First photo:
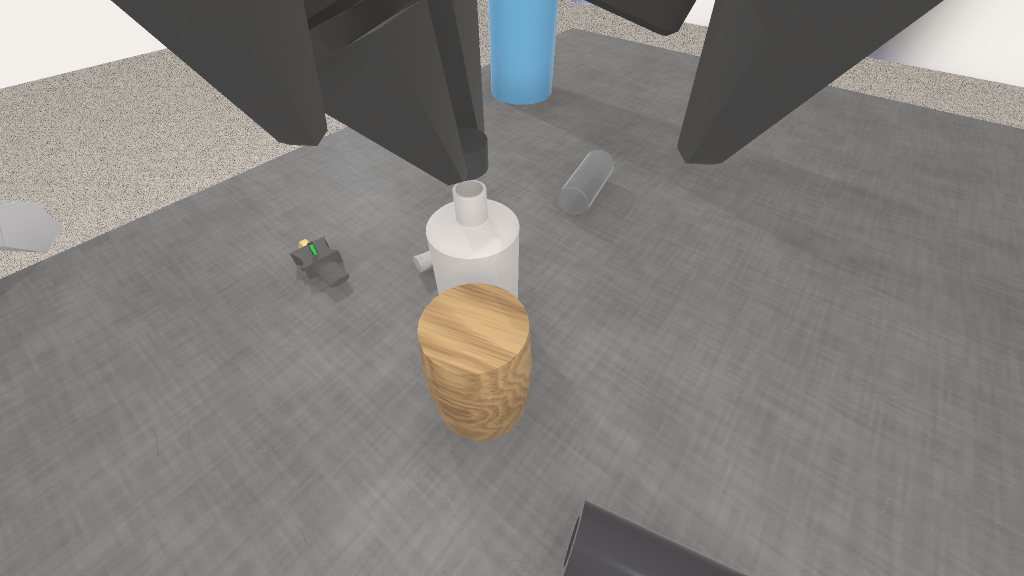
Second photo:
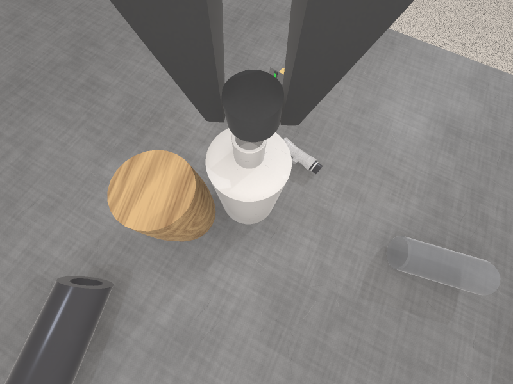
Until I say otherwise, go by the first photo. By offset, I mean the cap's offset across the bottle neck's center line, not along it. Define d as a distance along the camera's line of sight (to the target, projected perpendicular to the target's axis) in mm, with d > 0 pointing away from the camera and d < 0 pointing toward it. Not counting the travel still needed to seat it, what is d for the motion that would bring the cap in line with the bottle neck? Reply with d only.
-1.9
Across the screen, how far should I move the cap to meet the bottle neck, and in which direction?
0.9 mm to the right
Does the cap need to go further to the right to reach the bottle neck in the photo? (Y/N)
Y
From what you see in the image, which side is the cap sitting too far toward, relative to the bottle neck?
The left
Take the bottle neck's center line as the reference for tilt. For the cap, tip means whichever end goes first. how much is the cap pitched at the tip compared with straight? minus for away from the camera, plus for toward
-4°
